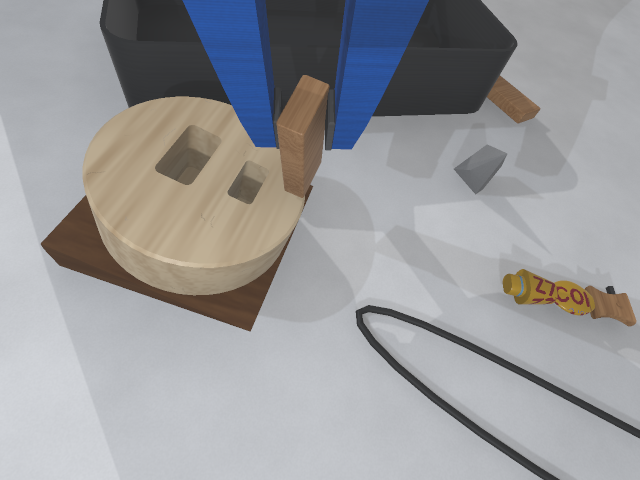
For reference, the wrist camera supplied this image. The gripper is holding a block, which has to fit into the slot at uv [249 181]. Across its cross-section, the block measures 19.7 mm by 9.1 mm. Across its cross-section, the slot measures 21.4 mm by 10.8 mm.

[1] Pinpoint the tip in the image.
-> (303, 175)
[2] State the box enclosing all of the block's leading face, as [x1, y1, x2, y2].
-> [283, 152, 322, 198]
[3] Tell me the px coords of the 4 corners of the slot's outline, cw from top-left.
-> (247, 159), (270, 170), (250, 205), (225, 194)
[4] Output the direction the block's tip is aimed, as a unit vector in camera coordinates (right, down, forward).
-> [-0.06, 0.28, 0.96]
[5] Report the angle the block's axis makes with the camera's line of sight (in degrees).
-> 26
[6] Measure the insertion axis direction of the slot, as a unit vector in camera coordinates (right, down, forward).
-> [-0.34, 0.47, 0.81]
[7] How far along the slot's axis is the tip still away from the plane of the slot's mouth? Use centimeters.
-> 0.64 cm
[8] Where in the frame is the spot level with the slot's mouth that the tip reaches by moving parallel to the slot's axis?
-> (298, 184)
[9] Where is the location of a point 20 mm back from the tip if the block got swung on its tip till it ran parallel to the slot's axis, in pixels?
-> (318, 143)
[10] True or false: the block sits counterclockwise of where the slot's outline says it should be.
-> False.
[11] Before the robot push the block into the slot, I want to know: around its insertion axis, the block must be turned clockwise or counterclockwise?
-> Counterclockwise
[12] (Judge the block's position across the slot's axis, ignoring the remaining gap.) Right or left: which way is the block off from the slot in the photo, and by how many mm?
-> Right, 20.1 mm
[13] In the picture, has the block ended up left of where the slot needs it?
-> No
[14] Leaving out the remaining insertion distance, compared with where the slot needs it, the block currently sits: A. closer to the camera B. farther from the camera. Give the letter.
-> B
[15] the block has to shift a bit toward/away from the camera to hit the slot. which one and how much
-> toward, 9.0 mm
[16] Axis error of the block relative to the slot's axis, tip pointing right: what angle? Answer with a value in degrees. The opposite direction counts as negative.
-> 12
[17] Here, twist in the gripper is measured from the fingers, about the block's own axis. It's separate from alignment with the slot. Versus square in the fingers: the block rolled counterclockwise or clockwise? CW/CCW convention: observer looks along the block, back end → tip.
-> clockwise
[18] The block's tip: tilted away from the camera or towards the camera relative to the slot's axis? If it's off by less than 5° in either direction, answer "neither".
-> away
